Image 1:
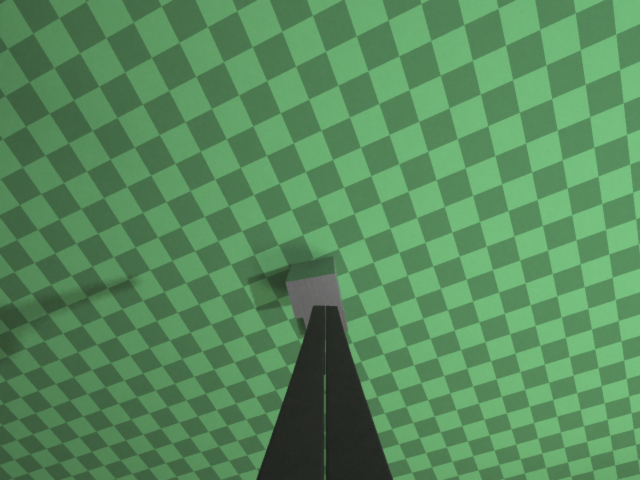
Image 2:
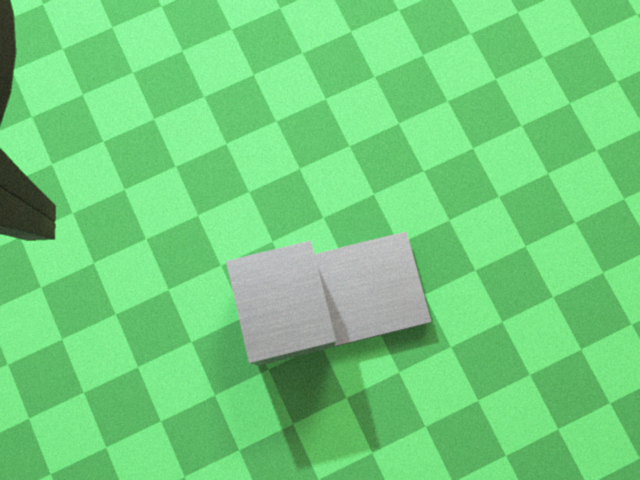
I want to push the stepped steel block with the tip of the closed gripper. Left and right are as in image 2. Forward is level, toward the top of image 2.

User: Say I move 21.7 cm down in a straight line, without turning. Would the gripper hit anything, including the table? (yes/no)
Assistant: yes
